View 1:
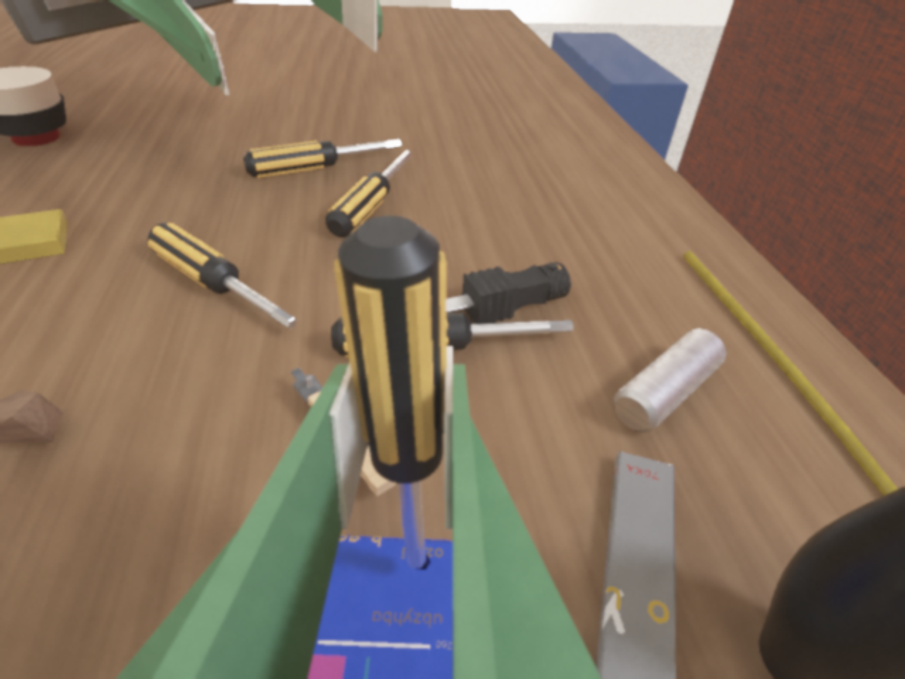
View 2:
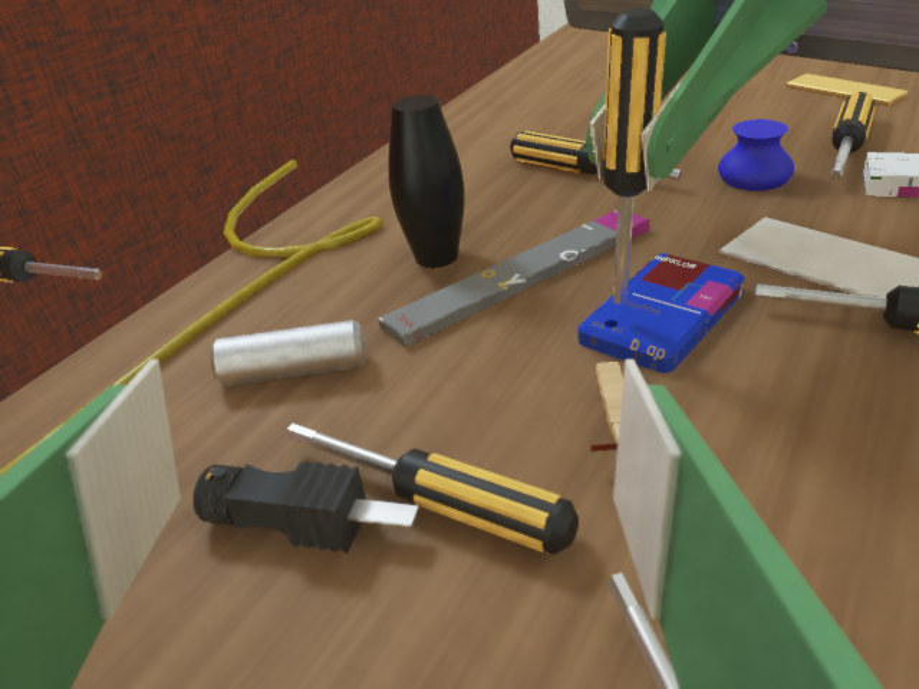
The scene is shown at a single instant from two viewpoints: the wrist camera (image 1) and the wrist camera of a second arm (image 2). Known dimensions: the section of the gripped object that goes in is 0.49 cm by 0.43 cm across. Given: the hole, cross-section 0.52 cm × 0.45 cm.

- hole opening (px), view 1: (421, 561)
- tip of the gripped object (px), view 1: (416, 560)
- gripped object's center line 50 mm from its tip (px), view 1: (405, 437)
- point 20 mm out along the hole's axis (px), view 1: (422, 522)
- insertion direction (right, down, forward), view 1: [-0.05, 0.75, 0.66]
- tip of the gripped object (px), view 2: (619, 301)
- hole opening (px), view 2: (611, 323)
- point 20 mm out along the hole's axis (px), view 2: (611, 274)
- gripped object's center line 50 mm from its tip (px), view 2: (628, 168)
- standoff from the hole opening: 8 mm
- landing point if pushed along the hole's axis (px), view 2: (619, 319)
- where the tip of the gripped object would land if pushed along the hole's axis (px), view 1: (415, 574)
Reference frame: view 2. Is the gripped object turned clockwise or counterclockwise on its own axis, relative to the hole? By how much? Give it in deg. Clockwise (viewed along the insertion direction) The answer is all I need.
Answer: counterclockwise, 1°
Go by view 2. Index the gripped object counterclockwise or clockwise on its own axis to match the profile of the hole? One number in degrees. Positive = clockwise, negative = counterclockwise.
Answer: 1
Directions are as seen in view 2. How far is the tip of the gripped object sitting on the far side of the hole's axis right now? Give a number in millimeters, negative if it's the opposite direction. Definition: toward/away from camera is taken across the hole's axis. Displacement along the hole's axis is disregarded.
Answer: 3
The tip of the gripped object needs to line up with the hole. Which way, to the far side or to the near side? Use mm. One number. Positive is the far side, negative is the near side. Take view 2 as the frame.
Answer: -3
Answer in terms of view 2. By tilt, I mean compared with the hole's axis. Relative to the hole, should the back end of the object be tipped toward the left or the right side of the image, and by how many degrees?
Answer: Toward the left side, 3 degrees
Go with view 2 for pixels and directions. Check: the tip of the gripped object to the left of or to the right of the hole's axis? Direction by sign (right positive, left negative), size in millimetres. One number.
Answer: 3
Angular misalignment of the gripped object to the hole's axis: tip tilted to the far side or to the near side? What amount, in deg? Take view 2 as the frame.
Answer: far side, 1°
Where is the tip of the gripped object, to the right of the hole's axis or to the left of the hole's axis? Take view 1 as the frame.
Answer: left
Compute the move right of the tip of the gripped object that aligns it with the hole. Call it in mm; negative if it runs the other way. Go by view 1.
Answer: 1
